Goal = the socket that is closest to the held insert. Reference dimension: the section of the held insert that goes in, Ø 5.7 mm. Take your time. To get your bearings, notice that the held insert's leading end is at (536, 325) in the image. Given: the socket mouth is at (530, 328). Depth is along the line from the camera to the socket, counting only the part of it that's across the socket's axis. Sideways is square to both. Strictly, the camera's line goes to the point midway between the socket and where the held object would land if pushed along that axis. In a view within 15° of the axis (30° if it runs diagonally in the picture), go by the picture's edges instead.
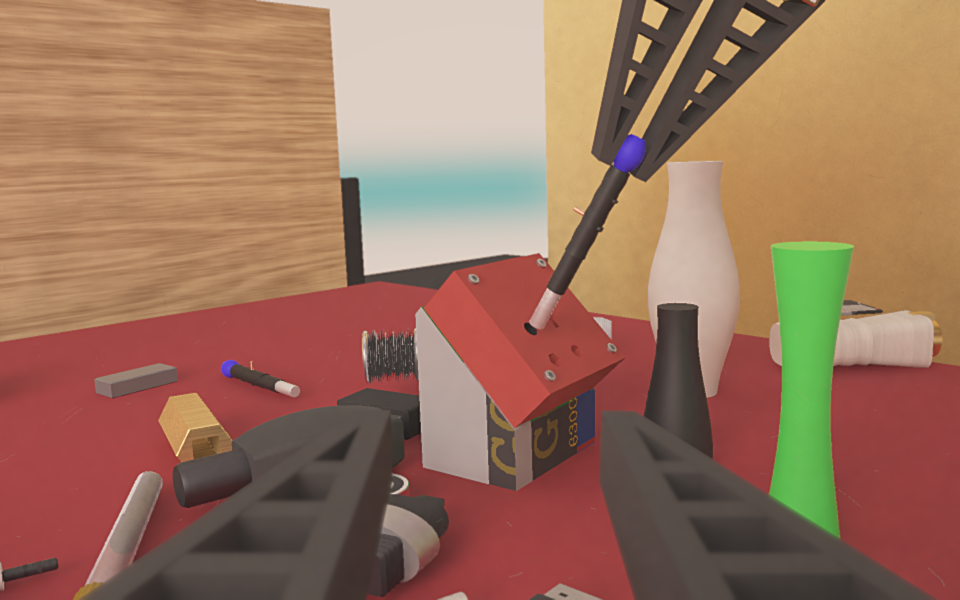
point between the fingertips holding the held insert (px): (618, 167)
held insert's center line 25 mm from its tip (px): (569, 264)
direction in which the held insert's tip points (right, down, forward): [-0.43, 0.85, 0.32]
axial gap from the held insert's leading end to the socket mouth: 2.0 mm
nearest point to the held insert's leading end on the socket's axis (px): (533, 325)
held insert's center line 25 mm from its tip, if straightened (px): (579, 279)
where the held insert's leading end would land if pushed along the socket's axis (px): (532, 329)
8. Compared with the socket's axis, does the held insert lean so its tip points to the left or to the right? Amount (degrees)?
14° right
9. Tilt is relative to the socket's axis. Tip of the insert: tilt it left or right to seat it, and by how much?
Left by 14°
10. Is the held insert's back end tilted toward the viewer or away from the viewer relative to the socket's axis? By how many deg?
12° away
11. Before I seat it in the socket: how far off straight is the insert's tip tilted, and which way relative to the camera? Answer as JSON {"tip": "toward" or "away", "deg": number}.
{"tip": "toward", "deg": 12}
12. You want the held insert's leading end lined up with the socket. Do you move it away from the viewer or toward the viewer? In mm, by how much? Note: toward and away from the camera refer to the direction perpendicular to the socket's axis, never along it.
1.0 mm toward
